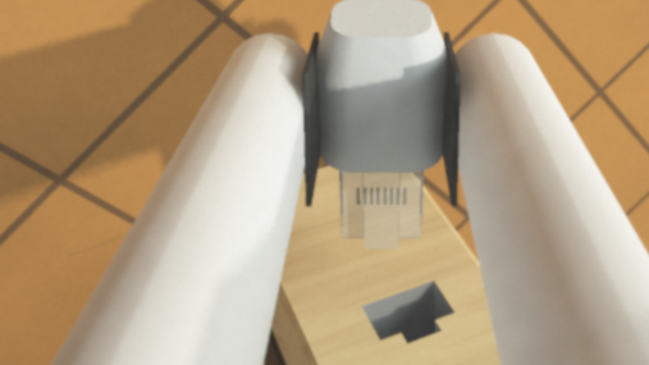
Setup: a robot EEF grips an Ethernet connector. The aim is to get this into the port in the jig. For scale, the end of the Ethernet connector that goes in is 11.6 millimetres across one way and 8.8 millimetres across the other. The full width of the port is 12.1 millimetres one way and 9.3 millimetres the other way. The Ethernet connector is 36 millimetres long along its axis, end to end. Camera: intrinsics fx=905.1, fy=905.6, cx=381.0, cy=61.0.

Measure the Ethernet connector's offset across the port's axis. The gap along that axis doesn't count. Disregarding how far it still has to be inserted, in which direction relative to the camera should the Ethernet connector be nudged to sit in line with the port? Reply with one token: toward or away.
toward
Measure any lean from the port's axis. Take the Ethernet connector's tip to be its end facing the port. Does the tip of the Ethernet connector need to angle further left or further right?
Further right
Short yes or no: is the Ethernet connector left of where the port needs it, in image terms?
Yes
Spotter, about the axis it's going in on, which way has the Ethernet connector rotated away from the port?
Clockwise
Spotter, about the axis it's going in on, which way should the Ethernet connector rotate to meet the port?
Counterclockwise
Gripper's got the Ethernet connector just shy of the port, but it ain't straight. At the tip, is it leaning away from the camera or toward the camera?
Away
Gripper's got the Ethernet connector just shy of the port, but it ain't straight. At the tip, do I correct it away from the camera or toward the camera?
Toward
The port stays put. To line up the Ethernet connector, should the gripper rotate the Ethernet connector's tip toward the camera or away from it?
Rotate the tip 2° toward the camera.
